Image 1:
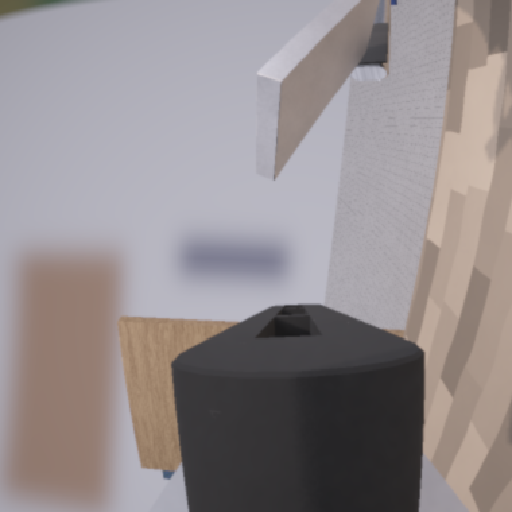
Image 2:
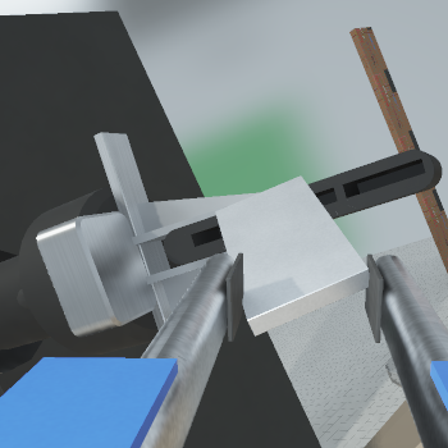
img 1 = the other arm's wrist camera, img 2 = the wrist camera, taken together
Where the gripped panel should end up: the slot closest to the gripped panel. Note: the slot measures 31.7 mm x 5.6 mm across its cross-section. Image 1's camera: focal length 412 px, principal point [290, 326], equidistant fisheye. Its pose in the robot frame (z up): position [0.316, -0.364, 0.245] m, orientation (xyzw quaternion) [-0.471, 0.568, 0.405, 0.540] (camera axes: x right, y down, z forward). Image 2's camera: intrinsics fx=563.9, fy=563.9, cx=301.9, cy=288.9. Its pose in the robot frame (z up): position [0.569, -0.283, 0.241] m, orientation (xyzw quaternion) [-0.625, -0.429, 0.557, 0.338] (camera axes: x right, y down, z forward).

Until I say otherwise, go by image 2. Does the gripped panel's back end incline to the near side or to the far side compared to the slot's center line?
near side
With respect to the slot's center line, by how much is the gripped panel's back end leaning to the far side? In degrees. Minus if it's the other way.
-30
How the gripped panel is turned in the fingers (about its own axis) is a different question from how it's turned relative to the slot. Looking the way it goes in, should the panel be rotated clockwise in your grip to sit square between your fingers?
Yes
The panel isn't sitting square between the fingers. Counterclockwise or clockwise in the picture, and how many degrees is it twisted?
Counterclockwise, 19°
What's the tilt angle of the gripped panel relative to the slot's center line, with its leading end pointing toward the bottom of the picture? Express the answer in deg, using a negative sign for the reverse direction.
-23
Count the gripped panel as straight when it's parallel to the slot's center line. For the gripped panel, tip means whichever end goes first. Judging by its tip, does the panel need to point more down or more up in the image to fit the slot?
down
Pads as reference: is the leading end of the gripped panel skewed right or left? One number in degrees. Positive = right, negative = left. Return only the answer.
-14
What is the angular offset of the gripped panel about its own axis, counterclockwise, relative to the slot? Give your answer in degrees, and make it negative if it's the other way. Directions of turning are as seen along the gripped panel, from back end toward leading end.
0
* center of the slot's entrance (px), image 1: [292, 311]
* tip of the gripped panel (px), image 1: [266, 133]
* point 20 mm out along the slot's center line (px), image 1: [288, 215]
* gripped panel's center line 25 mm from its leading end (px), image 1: [313, 75]
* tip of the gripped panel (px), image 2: [260, 200]
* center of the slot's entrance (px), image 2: [299, 206]
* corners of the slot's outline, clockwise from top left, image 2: [262, 210], [333, 187], [337, 201], [266, 223]
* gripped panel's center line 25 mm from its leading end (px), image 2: [275, 230]
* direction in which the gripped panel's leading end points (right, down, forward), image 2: [-0.24, -0.50, 0.83]
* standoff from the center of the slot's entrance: 38.7 mm
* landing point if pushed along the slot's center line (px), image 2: [296, 196]
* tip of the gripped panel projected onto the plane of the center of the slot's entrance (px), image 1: [273, 311]
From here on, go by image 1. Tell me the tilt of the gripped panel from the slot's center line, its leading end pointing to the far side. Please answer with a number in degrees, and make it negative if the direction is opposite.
-25
